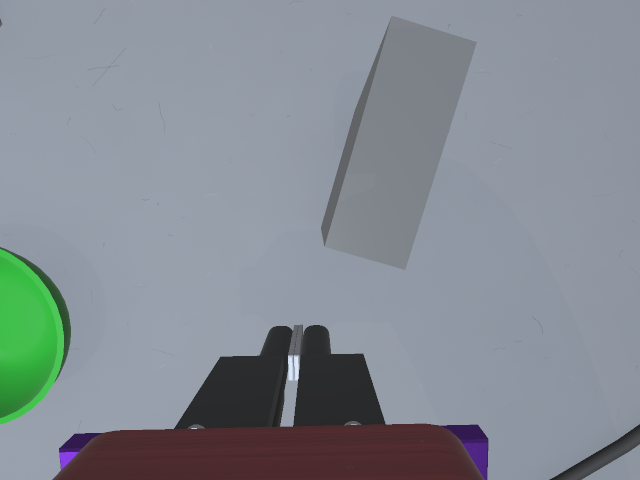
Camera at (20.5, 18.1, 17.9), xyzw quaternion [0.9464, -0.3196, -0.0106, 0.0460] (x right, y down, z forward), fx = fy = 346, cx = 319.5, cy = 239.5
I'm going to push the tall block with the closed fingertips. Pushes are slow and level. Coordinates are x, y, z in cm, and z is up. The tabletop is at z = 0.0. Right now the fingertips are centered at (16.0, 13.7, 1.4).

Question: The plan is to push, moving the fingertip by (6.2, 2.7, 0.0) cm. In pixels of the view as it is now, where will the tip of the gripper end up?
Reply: (366, 214)

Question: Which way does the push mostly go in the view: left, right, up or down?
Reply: up

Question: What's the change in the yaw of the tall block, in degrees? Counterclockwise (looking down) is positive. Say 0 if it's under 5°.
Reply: 19
